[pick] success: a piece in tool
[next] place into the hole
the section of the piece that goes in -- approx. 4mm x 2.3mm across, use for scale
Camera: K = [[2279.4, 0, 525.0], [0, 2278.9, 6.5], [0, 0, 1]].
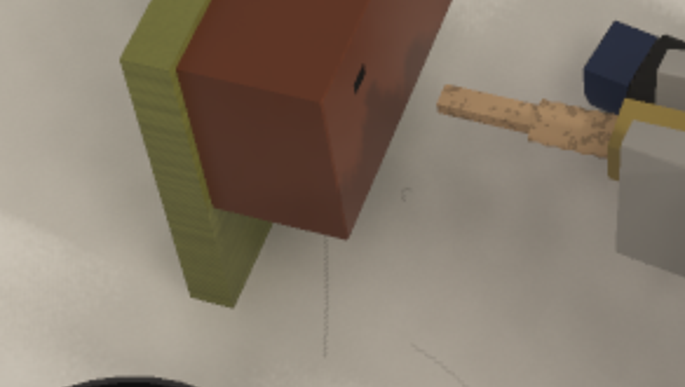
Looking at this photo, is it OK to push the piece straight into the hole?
Yes. It's lined up and straight, so guide it straight in.
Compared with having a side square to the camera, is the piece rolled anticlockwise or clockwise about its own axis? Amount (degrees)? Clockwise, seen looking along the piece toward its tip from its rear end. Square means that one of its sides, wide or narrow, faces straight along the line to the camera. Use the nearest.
Unclear from this view: probably between 52° clockwise and 10° clockwise. I'd look again from closer, or from another side.
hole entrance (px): (359, 79)
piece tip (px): (441, 98)
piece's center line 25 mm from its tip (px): (601, 134)
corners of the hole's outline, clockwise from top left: (363, 61), (365, 73), (355, 96), (353, 84)
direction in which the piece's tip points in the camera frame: [-0.95, -0.21, 0.23]
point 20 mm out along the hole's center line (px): (485, 107)
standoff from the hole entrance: 13.1 mm
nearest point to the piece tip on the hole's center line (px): (441, 97)
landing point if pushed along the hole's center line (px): (359, 79)
